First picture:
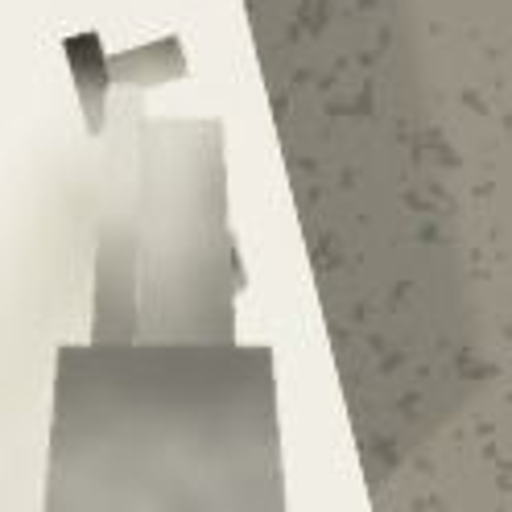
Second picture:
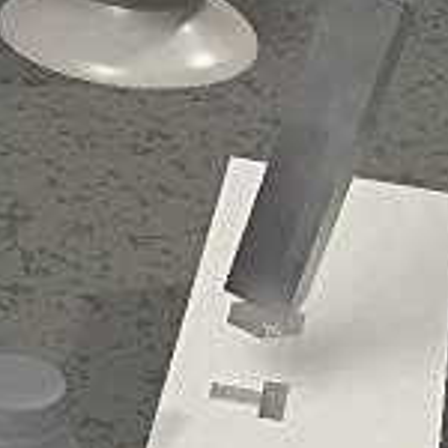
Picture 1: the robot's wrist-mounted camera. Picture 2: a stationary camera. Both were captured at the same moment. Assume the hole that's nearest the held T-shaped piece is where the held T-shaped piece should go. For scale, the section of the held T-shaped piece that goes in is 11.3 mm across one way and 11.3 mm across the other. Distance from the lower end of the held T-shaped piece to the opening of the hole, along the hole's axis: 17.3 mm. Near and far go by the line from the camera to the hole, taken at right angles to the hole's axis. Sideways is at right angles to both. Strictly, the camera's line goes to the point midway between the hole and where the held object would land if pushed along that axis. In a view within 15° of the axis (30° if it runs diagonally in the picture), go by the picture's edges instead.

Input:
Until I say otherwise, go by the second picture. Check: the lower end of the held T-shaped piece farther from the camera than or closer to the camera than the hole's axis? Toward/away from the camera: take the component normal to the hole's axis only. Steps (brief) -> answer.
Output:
The second picture: tip at [260, 300], hole at [248, 395]
The first picture: tip at [165, 137], hole at [130, 73]
Let g be the gap along the axis, d the offset away from the second picture's camera, and s the offset to the right in the second picture
s ≈ -0.4 mm
In the second picture it looks 14.5 mm out along the axis: 0.86 g + 0.51 d = 14.5
In the first picture it looks 7.0 mm out along the axis: 0.45 g + 0.89 d - 0.08 s = 7.0
Solving: g = 17.4 mm, d = -1.0 mm
Answer: Closer

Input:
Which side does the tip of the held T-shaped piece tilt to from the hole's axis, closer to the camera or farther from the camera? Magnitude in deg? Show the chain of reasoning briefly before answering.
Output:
If it were straight, the held T-shaped piece would be seen about 62° from end-on
It's seen about 54° from end-on
Its rear end leans 62 - 54 = 8° closer to the camera, so its tip points farther from the camera
Answer: 8 deg farther

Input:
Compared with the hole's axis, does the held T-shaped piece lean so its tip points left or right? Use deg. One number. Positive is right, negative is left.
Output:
-10

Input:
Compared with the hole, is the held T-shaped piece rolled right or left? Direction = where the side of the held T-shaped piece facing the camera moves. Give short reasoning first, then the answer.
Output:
Across its tip, its midline runs from [230, 286] to [289, 315]
Matched to the hole, that would run from [228, 290] to [292, 311]
So it's rolled about 15° left
Answer: Left

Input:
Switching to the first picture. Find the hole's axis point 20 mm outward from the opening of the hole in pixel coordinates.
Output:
[169, 158]

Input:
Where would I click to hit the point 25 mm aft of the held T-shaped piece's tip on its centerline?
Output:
[165, 240]

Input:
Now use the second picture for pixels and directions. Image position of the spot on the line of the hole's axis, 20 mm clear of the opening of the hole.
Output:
[265, 283]

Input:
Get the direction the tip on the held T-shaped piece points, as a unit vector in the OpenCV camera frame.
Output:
[-0.27, 0.76, 0.59]

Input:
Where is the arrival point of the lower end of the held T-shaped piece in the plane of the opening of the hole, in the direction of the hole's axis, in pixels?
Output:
[245, 397]

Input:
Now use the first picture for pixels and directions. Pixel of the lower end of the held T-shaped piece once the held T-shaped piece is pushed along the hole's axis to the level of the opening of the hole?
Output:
[131, 63]
